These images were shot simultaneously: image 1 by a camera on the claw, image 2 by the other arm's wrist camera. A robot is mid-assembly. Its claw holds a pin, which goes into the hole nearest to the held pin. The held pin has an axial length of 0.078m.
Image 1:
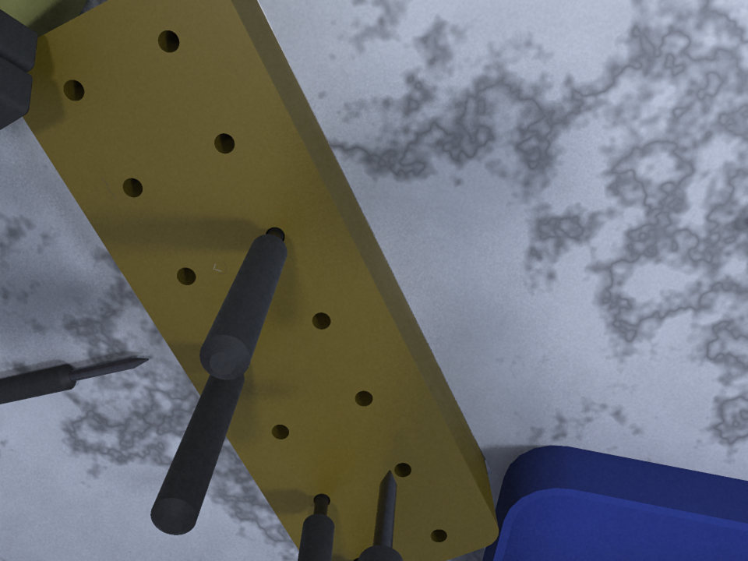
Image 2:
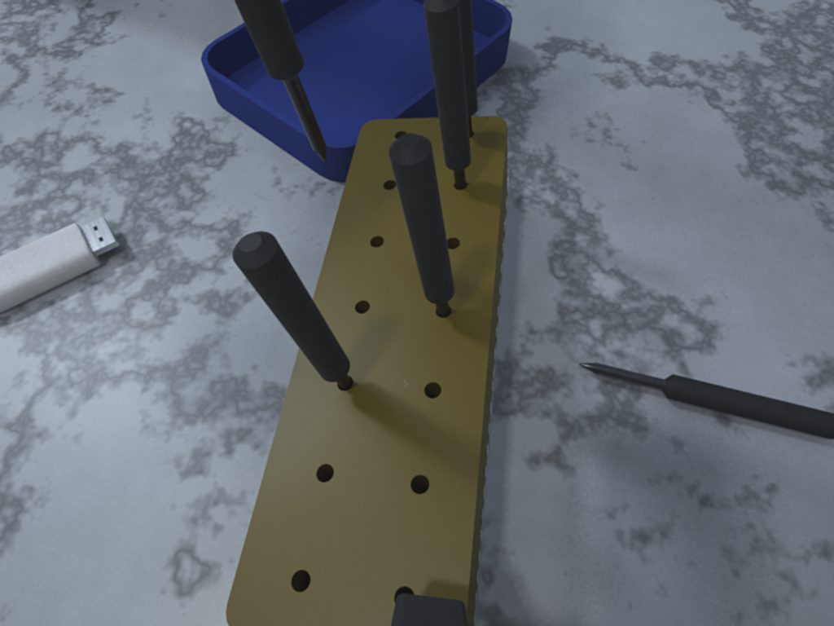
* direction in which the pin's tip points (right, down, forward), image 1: [0.07, -0.32, 0.94]
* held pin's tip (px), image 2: (325, 161)
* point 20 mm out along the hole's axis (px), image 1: (361, 445)
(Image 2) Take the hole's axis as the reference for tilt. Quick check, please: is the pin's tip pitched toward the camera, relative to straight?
No
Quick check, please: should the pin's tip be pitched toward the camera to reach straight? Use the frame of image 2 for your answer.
Yes
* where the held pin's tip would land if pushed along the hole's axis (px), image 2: (356, 239)
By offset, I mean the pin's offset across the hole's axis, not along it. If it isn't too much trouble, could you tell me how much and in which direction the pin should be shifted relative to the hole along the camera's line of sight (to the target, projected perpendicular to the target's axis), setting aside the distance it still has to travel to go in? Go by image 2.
3.6 mm toward the camera
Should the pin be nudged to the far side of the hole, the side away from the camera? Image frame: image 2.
No
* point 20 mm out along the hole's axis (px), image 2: (361, 196)
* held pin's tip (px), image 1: (389, 471)
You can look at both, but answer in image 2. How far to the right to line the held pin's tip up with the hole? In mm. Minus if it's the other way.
+5.7
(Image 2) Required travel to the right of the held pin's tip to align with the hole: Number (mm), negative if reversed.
+5.7
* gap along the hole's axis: 32.3 mm
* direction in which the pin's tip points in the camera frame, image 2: [0.14, 0.43, 0.89]
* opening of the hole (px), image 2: (377, 241)
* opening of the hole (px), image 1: (363, 398)
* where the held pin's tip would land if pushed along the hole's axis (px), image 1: (389, 390)
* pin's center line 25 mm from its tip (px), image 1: (382, 550)
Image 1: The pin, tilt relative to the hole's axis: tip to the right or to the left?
right
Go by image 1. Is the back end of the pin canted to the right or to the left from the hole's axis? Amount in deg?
left, 3°
